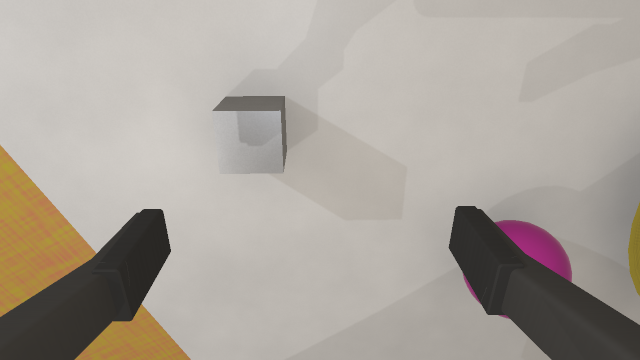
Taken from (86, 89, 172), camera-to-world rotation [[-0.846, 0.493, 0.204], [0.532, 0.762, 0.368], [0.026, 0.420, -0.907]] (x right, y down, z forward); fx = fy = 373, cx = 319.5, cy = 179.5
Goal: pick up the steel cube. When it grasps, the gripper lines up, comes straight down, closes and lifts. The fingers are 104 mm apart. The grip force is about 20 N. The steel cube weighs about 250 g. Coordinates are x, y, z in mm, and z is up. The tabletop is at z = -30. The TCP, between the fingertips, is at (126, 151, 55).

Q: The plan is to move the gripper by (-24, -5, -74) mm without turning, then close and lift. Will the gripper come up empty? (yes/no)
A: yes
